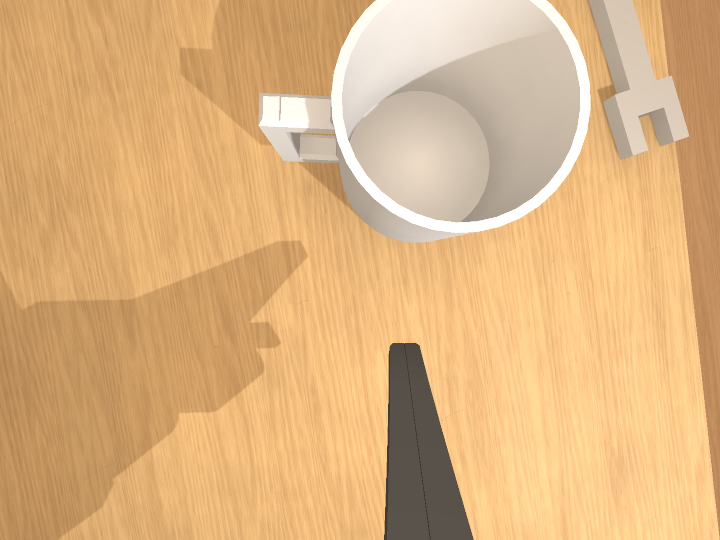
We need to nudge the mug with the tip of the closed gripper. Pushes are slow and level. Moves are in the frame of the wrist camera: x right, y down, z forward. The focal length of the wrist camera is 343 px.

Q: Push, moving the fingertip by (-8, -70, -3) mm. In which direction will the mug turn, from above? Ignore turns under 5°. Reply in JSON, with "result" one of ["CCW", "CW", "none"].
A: {"result": "CW"}

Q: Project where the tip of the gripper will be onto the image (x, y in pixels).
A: (383, 159)

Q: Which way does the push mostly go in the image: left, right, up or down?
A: up

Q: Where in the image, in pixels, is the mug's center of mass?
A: (417, 146)

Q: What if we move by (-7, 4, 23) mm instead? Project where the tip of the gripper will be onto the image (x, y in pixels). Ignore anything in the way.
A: (381, 344)

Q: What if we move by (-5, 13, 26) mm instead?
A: (384, 361)

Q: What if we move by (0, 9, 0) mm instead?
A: (403, 368)

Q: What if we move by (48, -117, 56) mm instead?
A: (479, 108)

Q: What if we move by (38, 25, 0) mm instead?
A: (504, 412)

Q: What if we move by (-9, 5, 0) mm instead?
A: (379, 359)
